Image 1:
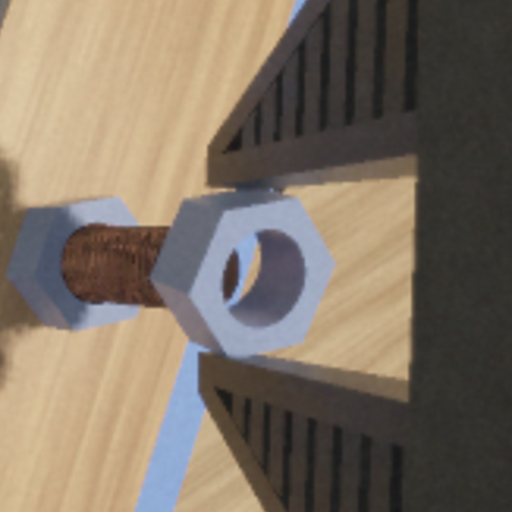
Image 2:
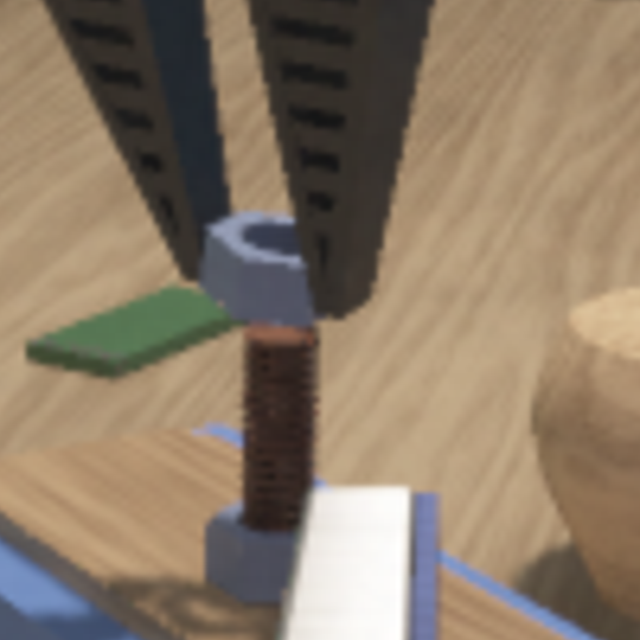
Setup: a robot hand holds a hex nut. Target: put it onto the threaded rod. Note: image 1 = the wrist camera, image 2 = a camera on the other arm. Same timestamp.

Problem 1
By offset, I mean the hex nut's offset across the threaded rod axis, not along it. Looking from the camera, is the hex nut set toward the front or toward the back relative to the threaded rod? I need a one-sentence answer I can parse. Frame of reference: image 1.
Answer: It is set toward the front.
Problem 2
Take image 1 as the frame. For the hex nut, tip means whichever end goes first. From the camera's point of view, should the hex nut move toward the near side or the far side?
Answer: Toward the far side.
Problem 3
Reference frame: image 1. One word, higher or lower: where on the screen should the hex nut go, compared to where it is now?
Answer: lower
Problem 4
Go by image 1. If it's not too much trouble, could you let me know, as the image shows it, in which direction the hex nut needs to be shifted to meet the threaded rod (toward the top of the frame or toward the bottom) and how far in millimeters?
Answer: Toward the bottom of the frame, 0.7 mm
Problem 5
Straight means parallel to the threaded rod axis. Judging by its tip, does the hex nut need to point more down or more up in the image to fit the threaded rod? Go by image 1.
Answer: down
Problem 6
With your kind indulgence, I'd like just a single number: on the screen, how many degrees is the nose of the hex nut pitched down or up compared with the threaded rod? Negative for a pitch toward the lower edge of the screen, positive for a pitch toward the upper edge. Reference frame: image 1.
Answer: +10°
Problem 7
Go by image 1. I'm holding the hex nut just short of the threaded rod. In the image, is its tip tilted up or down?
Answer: Up
